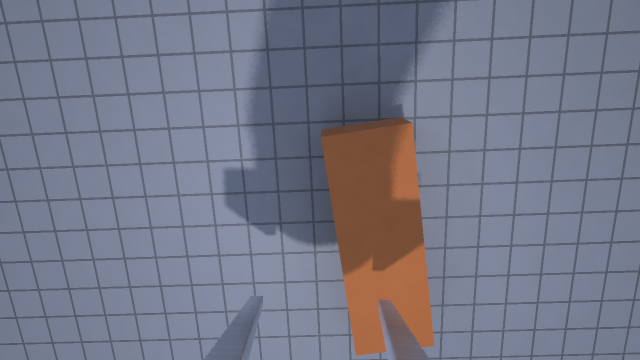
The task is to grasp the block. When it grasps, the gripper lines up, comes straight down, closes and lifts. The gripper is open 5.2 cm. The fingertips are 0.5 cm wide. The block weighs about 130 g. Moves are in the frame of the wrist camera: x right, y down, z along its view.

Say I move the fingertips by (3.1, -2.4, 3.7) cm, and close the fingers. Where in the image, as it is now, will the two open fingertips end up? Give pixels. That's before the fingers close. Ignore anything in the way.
(328, 235) and (423, 238)

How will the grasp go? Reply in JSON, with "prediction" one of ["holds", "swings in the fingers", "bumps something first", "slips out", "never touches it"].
{"prediction": "holds"}

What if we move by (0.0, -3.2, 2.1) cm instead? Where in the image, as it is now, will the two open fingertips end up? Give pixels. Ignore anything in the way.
(269, 222) and (371, 225)

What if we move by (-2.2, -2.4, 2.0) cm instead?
(224, 238) and (327, 242)

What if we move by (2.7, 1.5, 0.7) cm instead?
(322, 326) and (432, 330)

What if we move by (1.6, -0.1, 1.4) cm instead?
(299, 289) and (406, 292)
